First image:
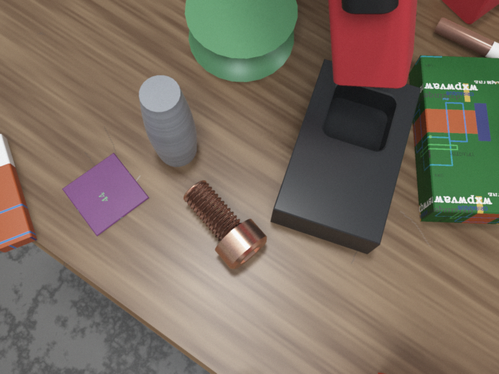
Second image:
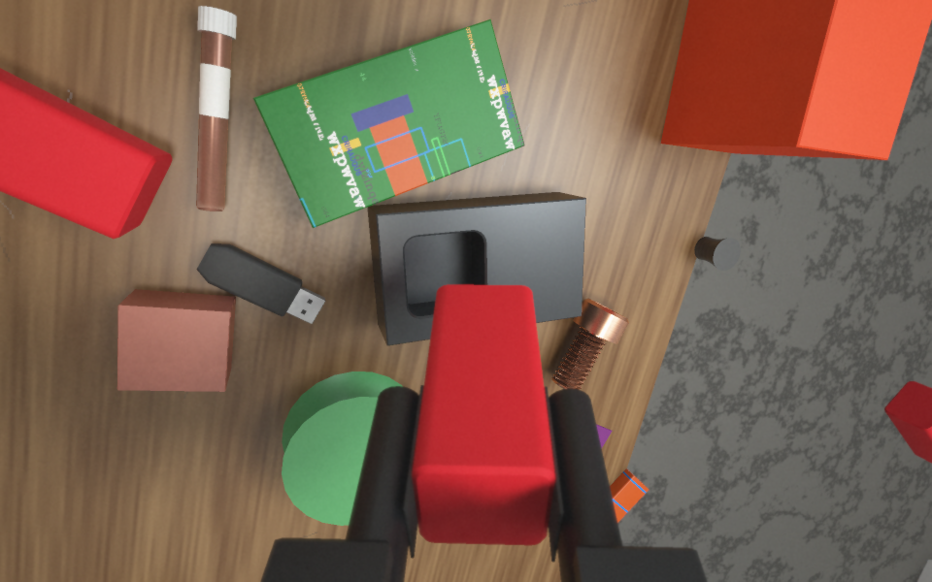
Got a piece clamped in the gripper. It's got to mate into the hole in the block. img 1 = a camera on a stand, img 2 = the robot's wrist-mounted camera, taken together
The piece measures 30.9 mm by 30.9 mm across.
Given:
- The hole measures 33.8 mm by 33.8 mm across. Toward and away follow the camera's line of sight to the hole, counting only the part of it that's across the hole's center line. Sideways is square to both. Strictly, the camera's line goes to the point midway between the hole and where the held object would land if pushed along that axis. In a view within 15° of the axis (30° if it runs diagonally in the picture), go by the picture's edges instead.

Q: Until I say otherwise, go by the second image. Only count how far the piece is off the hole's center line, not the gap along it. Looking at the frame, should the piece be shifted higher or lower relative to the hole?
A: Higher
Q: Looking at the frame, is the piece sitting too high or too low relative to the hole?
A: Too low
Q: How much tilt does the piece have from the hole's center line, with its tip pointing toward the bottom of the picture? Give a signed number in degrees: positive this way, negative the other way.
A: -19
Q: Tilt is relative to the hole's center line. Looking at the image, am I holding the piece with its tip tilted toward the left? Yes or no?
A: No
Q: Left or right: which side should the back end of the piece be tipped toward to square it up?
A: Right
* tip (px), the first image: (373,67)
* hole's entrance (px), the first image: (360,115)
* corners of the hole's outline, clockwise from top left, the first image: (338,79), (399,97), (383,152), (320,133)
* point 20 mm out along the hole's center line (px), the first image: (369,96)
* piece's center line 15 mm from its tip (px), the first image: (374,37)
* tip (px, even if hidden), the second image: (484,320)
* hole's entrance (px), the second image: (447,274)
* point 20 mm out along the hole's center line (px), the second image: (461,288)
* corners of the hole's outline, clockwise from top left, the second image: (403,238), (484,230), (486,308), (409,318)
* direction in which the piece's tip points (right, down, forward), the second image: [0.03, -0.59, 0.81]
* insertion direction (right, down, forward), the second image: [-0.31, -0.28, 0.91]
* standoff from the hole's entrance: 44.5 mm
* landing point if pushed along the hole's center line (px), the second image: (447,284)
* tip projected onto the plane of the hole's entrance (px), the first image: (352,112)
